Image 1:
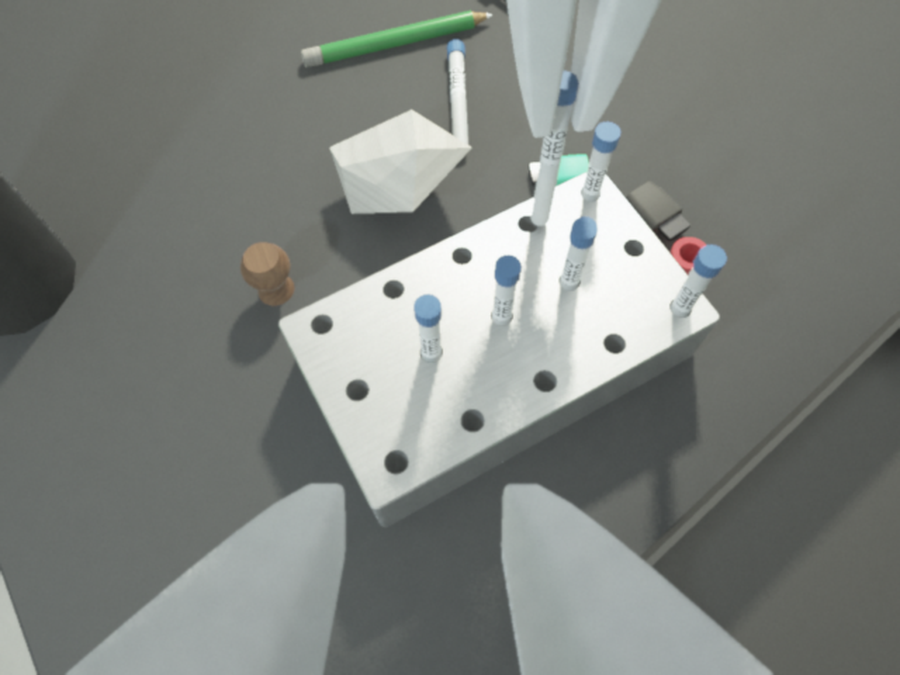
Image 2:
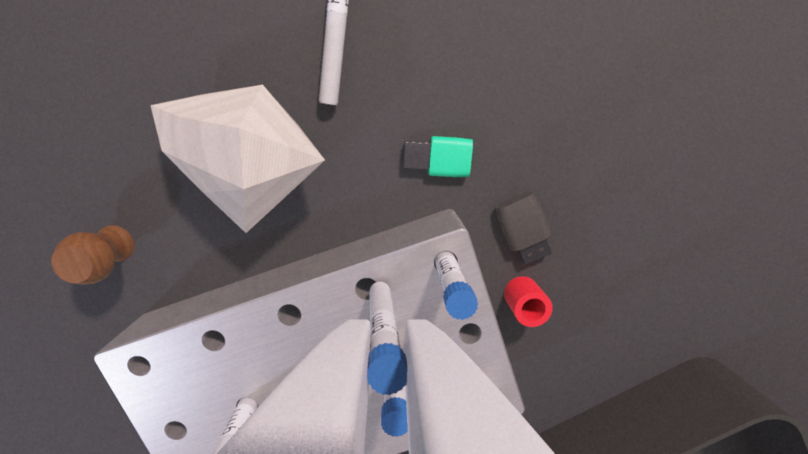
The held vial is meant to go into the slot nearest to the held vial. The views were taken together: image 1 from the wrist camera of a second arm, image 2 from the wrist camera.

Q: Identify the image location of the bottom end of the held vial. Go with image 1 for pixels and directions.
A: [540, 219]
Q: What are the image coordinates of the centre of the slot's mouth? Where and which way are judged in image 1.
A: [527, 223]
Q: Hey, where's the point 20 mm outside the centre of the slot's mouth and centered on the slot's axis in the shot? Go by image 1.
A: [531, 197]
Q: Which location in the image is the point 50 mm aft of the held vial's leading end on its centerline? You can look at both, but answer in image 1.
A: [555, 133]
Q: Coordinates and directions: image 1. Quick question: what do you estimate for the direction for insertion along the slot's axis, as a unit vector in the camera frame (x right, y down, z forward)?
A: [0.01, 0.42, 0.91]
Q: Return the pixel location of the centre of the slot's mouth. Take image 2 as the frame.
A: [366, 288]
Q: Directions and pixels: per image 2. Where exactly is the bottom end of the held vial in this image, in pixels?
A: [379, 291]
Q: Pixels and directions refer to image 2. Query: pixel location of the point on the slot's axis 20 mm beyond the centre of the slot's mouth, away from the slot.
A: [364, 309]
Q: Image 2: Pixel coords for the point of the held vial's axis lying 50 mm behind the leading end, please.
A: [384, 336]
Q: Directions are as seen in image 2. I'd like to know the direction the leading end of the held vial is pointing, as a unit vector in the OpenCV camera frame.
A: [-0.08, -0.13, 0.99]
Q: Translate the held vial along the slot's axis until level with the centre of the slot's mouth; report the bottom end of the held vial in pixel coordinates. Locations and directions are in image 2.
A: [380, 289]
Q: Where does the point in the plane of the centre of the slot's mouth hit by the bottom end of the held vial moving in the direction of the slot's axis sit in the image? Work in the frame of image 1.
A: [539, 222]
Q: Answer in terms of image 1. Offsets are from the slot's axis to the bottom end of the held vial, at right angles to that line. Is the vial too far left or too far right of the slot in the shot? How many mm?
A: Right, 5.1 mm
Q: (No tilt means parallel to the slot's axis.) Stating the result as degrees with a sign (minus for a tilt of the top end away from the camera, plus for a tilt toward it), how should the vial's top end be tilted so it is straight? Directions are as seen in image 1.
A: +7°
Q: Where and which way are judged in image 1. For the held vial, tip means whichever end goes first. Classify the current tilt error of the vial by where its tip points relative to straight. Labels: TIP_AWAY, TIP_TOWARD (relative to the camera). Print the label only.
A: TIP_TOWARD
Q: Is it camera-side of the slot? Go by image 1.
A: No.
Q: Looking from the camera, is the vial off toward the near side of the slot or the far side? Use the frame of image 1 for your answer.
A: Far side
